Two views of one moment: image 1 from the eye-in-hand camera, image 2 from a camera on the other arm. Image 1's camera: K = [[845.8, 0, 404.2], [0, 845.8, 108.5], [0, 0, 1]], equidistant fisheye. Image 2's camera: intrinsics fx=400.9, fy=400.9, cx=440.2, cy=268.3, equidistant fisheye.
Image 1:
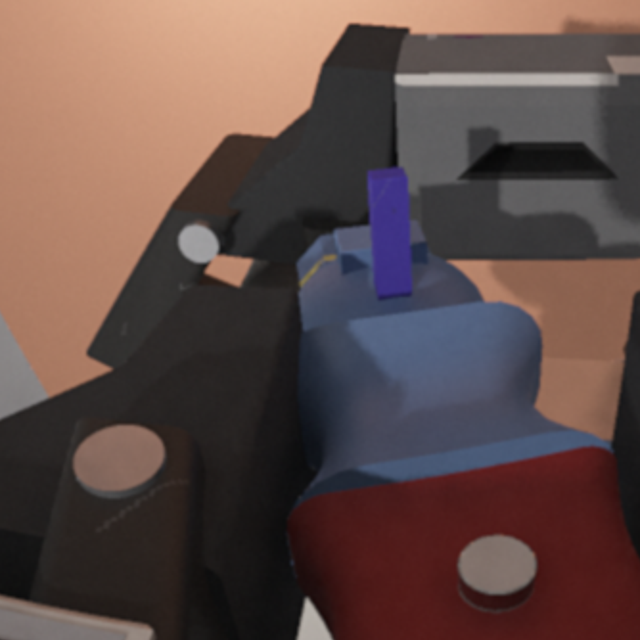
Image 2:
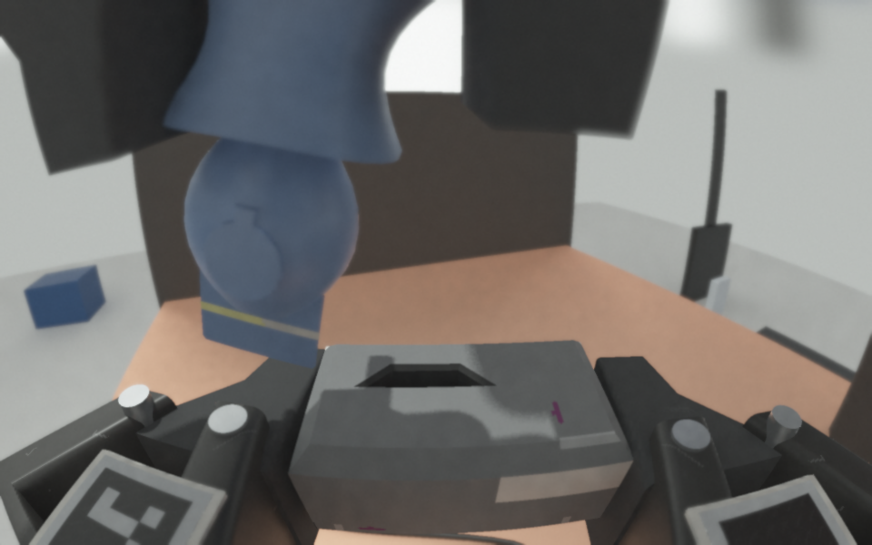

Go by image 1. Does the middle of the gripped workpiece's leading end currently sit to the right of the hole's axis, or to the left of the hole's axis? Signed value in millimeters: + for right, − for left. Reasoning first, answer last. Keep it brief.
Tip at (361,241), hole at (538,161)
Gap along the axis ≈ 7.8 mm
Pushed straight in, it lands at (369,202)
Its miss has a component of 168.1 px left
Scale that way ≈ 9.8 px/mm
Offset = 168.1 / 9.8 = 17.2 mm
Answer: -17.2
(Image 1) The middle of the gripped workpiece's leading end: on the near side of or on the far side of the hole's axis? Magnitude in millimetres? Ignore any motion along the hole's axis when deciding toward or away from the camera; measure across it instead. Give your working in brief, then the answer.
Image 1: tip at (361,241), hole at (538,161)
Image 2: tip at (260,347), hole at (425,375)
Let g be the gap along the axis, d the offset away from image 1's camera, and s the offset to the right in image 1
s ≈ -17.1 mm
In image 1 it looks 4.7 mm out along the axis: 0.45 g + 0.87 d + 0.2 s = 4.7
In image 2 it looks 2.8 mm out along the axis: 0.73 g - 0.68 d - 0.04 s = 2.8
Solving: g = 7.8 mm, d = 5.3 mm
Answer: far side, 5.3 mm
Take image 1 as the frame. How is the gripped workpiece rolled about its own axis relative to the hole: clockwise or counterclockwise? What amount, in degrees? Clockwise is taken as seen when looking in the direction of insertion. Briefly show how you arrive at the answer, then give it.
Across its tip, its midline runs from (302,248) to (419,234)
Matched to the hole, that would run from (302,248) to (419,234)
So it's rolled about 0°
Answer: 0 degrees
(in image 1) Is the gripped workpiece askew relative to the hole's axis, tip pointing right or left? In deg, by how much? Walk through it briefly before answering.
Tip at (361,241)
30 mm back along its center line: (432,456)
If it were straight, that would be at (312,472)
The difference has a component of 119.4 px right
At about 15.04 px/mm, that's 119.4 / 15.04 = 7.9 mm
Its tail end leans asin(7.9 / 30) = 15° that way, so its tip points left
Answer: left, 15 degrees
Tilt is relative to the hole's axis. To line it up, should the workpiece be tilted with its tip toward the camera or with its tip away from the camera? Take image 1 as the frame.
Tilt it 2° with its tip toward the camera.
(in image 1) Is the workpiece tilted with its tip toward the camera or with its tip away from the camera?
It's tilted 2° with its tip away from the camera.
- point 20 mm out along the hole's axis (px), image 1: (557,271)
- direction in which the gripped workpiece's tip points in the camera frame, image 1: [-0.20, -0.34, 0.92]
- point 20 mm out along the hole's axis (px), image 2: (421,217)
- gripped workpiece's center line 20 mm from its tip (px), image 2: (276,159)
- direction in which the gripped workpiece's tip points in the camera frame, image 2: [-0.27, 0.87, 0.41]
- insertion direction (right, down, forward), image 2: [0.00, 0.89, 0.46]
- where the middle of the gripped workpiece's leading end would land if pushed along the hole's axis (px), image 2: (277,399)
